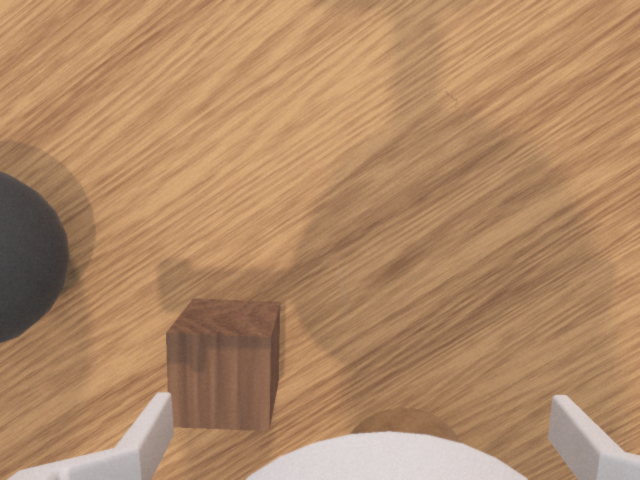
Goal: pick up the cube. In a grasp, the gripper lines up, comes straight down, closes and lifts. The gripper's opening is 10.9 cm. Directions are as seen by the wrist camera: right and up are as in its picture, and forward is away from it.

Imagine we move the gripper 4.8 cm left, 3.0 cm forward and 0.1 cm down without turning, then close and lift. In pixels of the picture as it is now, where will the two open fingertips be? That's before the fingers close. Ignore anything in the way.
[61, 387] and [372, 389]

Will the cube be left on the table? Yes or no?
Yes

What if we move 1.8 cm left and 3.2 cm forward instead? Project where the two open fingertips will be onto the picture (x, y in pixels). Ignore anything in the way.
[148, 384] and [458, 386]
